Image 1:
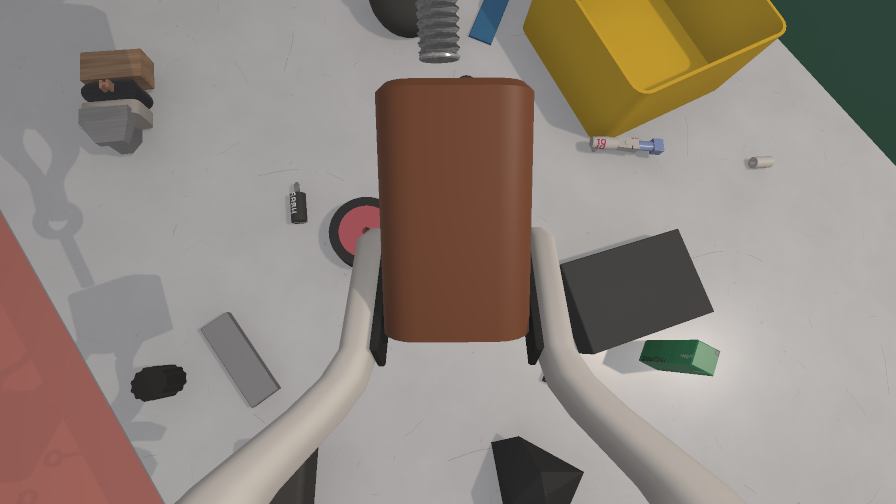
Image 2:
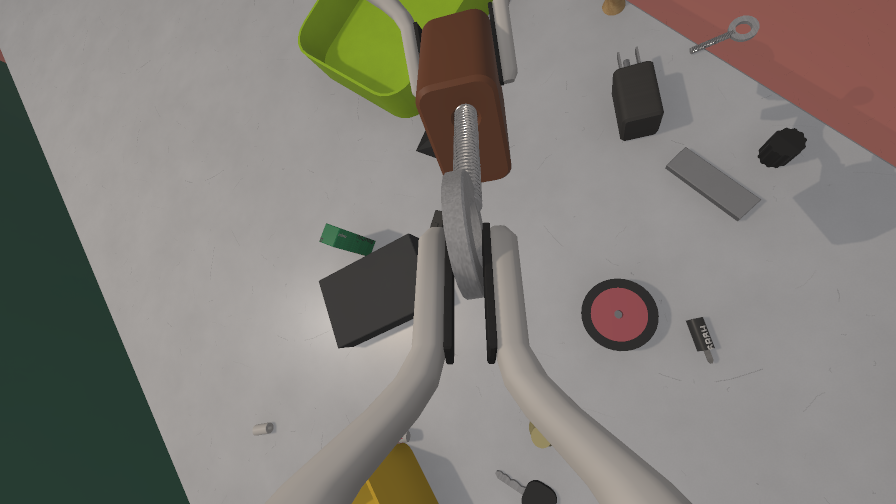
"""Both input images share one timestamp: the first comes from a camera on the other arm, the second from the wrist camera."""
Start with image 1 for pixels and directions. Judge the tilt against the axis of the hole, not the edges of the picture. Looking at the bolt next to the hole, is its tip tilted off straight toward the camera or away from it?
Its tip is tilted off away from the camera.
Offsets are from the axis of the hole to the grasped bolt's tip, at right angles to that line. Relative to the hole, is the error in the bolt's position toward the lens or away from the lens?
Toward the lens
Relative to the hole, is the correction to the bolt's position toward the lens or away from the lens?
Away from the lens
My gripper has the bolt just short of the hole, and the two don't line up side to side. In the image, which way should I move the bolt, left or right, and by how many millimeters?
Right, 0.8 mm
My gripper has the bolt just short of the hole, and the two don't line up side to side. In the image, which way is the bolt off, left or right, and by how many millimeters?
Left, 0.8 mm
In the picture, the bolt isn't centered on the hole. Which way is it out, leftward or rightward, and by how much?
Leftward, 0.8 mm
